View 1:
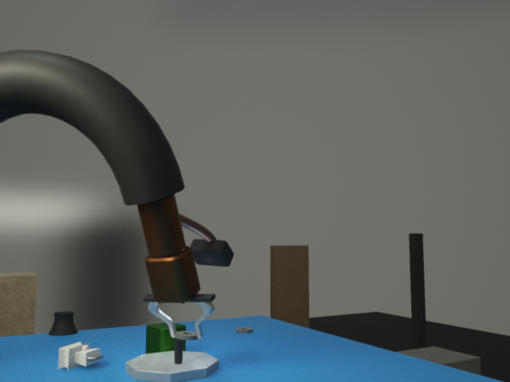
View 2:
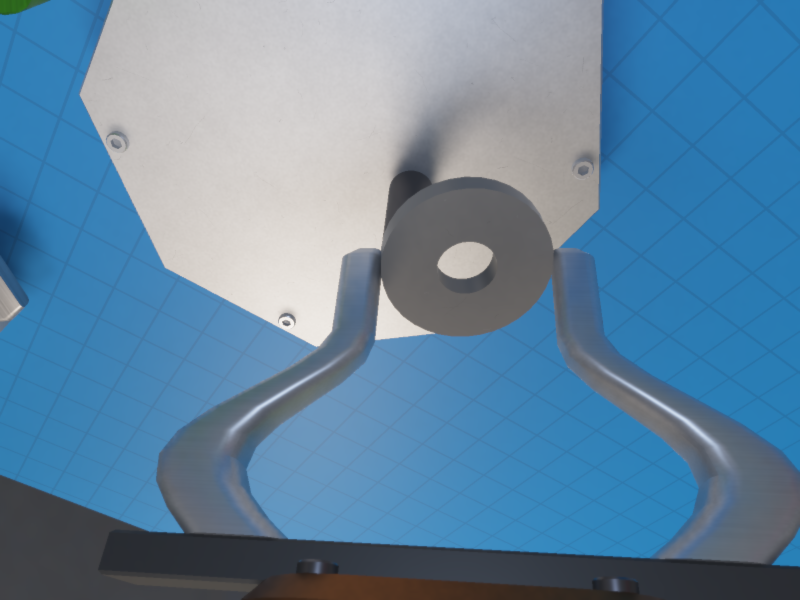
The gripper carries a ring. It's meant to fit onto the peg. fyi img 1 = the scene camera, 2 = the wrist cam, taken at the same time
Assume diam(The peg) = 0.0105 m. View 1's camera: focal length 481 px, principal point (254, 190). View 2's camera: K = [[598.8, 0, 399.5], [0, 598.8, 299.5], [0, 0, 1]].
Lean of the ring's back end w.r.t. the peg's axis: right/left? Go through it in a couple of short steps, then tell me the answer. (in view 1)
Leading end at (187, 337)
10 mm back along its center line: (187, 329)
If it were straight, that would be at (187, 329)
The difference has a component of 0.6 px right
At about 0.77 px/mm, that's 0.6 / 0.77 = 0.8 mm
Its back end leans asin(0.8 / 10) = 5° that way, so its leading end points left
Answer: Right

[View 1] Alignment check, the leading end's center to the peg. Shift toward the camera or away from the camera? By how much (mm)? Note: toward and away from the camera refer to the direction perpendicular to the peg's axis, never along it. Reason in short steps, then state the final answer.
View 1: leading end at (187, 337), peg at (178, 340)
View 2: leading end at (463, 254), peg at (406, 254)
Let g be the gap along the axis, d the offset away from view 1's camera, and s the offset to the right in view 1
s ≈ 10.8 mm
In view 1 it looks 3.0 mm out along the axis: 0.98 g + 0.19 d = 3.0
In view 2 it looks -0.8 mm out along the axis: 0.54 g - 0.67 d - 0.51 s = -0.8
Solving: g = 3.8 mm, d = -3.9 mm
Answer: Away, 3.9 mm
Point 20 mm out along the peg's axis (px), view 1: (179, 324)
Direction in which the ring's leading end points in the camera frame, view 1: [-0.09, 0.99, -0.11]
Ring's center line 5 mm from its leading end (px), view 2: (466, 267)
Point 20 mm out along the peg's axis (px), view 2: (402, 317)
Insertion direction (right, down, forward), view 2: [0.04, -0.60, 0.80]
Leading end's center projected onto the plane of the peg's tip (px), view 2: (463, 243)
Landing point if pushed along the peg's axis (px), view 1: (187, 340)
